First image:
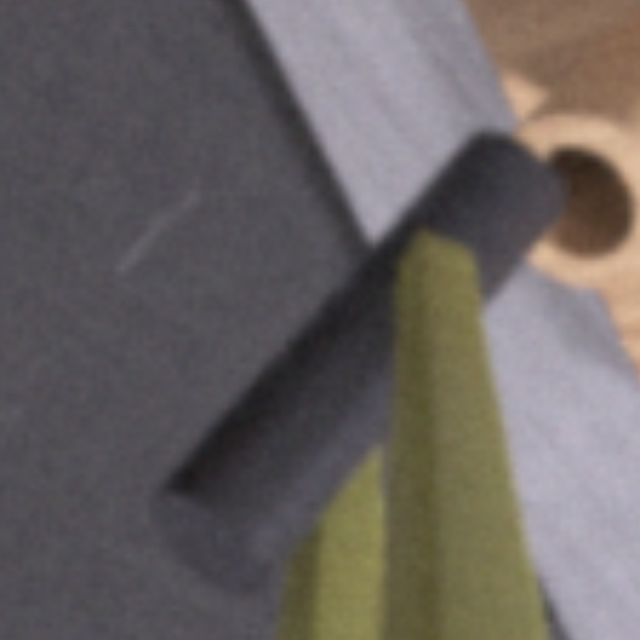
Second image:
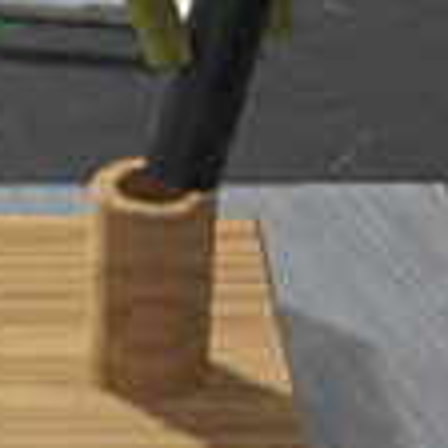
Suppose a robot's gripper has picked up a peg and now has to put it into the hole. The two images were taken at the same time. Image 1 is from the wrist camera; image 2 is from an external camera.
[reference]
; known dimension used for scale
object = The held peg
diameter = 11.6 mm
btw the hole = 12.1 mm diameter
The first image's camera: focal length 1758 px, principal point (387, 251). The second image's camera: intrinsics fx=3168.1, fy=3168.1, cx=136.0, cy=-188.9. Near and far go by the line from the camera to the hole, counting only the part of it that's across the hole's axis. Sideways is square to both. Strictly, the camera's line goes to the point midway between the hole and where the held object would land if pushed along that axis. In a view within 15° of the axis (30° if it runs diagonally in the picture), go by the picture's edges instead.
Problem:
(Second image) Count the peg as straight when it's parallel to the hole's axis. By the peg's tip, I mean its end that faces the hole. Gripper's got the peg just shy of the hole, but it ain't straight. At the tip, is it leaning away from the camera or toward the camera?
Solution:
Toward
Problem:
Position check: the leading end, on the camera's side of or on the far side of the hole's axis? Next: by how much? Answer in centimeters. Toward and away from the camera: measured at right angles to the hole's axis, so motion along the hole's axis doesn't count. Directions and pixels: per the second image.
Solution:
camera's side, 0.48 cm
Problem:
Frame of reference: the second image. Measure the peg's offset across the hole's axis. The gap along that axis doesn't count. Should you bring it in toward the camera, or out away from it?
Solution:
Out away from it
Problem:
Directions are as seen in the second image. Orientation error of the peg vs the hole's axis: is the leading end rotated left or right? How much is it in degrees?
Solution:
left, 13 degrees
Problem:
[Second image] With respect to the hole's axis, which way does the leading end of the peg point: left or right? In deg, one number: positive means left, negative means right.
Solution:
13
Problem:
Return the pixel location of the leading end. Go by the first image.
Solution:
(511, 179)
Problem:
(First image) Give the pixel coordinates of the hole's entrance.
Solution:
(577, 202)
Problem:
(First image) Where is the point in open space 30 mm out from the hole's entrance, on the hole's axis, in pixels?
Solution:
(439, 357)
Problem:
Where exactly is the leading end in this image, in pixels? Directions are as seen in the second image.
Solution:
(180, 178)
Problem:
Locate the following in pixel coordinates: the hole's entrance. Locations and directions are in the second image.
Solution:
(155, 185)
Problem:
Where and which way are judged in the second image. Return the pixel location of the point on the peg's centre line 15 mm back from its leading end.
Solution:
(208, 81)
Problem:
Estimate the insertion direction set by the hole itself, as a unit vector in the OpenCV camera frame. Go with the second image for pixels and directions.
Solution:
[-0.04, 0.93, 0.36]
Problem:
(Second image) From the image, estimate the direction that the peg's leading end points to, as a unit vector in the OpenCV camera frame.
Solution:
[-0.27, 0.95, 0.16]
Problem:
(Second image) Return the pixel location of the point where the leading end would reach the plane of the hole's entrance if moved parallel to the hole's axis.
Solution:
(179, 202)
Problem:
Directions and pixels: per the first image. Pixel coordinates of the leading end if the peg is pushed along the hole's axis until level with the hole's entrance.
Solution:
(527, 163)
